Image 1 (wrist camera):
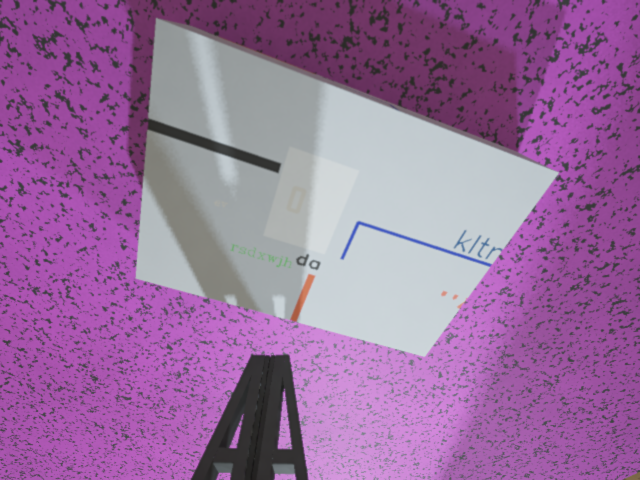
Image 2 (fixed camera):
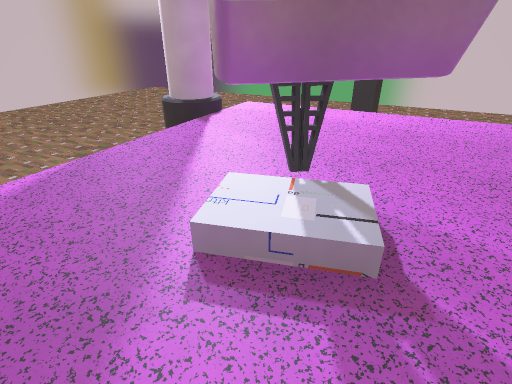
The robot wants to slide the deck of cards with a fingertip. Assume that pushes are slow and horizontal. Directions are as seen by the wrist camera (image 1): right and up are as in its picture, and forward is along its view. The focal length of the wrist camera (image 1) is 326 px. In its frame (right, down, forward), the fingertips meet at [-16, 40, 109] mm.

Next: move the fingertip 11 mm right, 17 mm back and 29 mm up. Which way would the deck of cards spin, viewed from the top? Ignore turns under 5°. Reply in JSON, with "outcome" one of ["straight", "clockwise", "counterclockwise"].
{"outcome": "straight"}

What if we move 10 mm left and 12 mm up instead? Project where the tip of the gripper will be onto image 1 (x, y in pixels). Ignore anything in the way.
[241, 323]

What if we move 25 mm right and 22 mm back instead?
[355, 390]

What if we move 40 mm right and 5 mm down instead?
[390, 375]

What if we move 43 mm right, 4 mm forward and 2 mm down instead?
[398, 362]
